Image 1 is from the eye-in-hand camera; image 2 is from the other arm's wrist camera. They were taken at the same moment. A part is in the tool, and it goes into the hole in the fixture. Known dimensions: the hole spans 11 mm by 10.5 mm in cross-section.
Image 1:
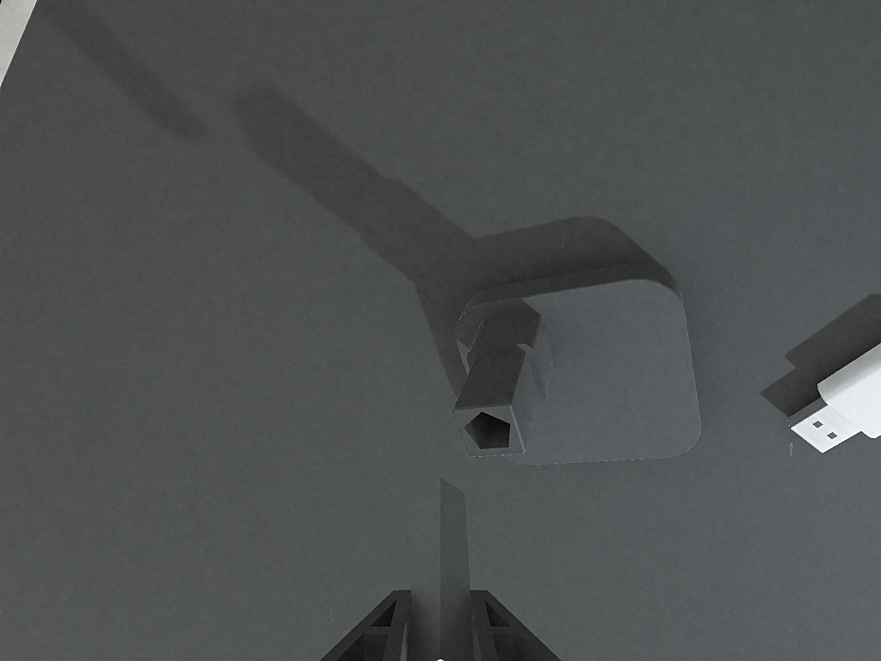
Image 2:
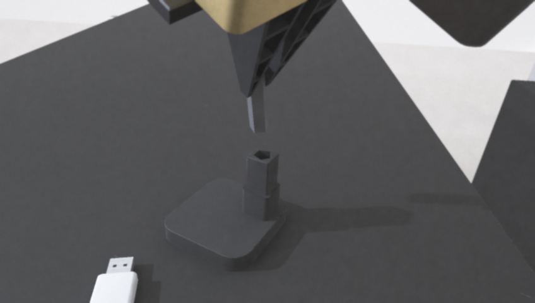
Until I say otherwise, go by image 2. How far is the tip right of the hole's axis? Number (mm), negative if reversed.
-3.0
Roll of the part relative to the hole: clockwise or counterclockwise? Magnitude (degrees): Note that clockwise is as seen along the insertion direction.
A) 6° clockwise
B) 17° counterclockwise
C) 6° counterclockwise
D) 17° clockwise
D
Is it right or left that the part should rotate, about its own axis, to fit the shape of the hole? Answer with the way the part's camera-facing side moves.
Right
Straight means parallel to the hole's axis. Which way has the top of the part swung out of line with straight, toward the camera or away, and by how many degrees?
Toward the camera, 18°
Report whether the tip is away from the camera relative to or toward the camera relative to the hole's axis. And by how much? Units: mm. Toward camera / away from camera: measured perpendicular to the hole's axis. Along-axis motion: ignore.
Away, 15.9 mm
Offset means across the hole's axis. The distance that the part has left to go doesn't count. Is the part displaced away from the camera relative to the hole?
Yes
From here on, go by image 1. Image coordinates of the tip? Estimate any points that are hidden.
[440, 498]
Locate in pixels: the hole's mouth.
[488, 432]
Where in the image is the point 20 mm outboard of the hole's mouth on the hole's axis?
[468, 497]
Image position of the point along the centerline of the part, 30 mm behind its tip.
[440, 606]
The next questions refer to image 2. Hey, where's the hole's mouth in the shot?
[263, 154]
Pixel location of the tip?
[259, 127]
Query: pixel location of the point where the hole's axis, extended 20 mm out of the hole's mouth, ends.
[264, 123]
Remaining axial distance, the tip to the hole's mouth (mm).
9.7 mm
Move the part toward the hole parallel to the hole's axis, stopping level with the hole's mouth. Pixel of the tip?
[258, 141]
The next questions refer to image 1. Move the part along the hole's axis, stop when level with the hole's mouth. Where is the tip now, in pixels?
[451, 469]
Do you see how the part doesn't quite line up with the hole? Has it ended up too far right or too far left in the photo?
It's ended up too far left.
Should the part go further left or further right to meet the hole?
right
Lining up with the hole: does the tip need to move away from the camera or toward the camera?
Toward
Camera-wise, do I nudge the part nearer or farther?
nearer
